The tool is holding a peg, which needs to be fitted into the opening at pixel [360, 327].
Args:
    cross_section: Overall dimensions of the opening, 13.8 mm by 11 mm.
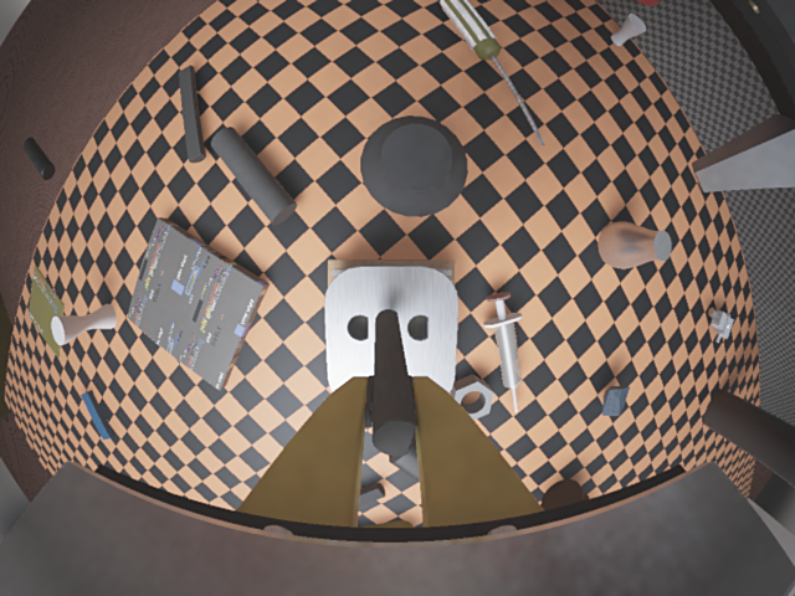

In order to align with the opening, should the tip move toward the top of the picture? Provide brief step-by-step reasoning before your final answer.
Tip at [388, 321], opening at [360, 327]
Gap along the axis ≈ 10.5 mm
Pushed straight in, it lands at [388, 316]
Its miss has a component of 11.2 px toward the top of the picture
Scale that way ≈ 1.86 px/mm
Offset = 11.2 / 1.86 = 6.0 mm
Answer: no
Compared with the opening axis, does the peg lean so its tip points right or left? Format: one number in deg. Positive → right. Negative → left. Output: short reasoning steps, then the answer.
Tip at [388, 321]
50 mm back along its center line: [392, 371]
If it were straight, that would be at [387, 354]
The difference has a component of 5.2 px right
At about 2.96 px/mm, that's 5.2 / 2.96 = 1.8 mm
Its rear end leans asin(1.8 / 50) = 2° that way, so its tip points left
Answer: -2
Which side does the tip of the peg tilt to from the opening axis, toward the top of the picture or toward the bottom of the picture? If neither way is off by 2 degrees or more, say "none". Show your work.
Tip at [388, 321]
50 mm back along its center line: [392, 371]
If it were straight, that would be at [387, 354]
The difference has a component of 18.1 px toward the bottom of the picture
At about 2.75 px/mm, that's 18.1 / 2.75 = 6.6 mm
Its rear end leans asin(6.6 / 50) = 8° that way, so its tip points toward the top of the picture
Answer: up
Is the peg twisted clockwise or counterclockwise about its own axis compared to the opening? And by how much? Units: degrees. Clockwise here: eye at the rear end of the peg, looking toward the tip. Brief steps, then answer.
Across its tip, its midline runs from [378, 319] to [397, 323]
Matched to the opening, that would run from [378, 321] to [397, 321]
So it's rolled about 12° clockwise
Answer: clockwise, 12 degrees
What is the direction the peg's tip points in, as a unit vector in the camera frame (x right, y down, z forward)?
[-0.04, -0.26, 0.96]
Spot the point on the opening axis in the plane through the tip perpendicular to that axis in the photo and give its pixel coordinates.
[358, 333]
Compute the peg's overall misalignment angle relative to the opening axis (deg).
8 degrees
